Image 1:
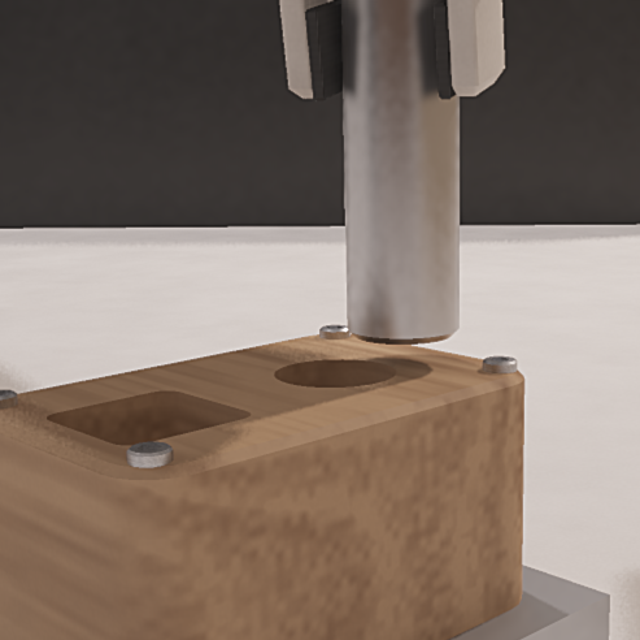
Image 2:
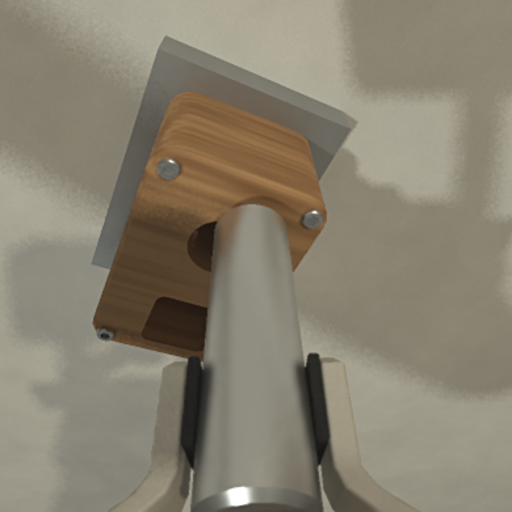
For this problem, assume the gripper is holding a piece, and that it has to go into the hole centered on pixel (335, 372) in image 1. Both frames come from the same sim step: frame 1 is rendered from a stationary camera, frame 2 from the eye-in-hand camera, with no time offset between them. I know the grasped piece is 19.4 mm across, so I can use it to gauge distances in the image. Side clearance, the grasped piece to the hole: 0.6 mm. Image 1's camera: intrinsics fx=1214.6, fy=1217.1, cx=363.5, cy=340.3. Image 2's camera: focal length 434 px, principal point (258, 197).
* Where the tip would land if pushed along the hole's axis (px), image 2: (250, 219)

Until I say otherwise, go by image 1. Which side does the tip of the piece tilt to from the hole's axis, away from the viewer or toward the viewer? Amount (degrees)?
0 degrees
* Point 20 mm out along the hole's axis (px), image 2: (219, 301)
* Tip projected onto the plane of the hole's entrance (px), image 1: (403, 363)
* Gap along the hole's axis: 5.0 mm

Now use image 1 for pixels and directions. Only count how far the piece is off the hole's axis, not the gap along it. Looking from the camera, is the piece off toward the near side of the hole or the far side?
Far side

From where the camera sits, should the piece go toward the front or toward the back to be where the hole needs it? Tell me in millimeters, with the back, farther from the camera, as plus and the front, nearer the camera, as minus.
-6.7 mm

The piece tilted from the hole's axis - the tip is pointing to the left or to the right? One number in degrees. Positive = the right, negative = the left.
0
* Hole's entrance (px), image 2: (222, 248)
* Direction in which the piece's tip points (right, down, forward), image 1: [0.01, 0.98, 0.20]
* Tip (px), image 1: (403, 334)
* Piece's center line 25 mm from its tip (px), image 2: (252, 301)
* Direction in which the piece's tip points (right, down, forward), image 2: [-0.03, -0.57, 0.82]
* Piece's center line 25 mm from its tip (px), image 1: (402, 189)
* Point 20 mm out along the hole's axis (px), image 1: (333, 254)
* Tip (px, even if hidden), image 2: (250, 230)

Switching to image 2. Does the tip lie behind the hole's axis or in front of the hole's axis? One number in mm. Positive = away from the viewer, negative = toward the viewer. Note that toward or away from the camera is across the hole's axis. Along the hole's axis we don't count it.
-11.0

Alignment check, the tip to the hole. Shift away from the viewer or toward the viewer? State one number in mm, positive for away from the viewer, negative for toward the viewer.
11.0
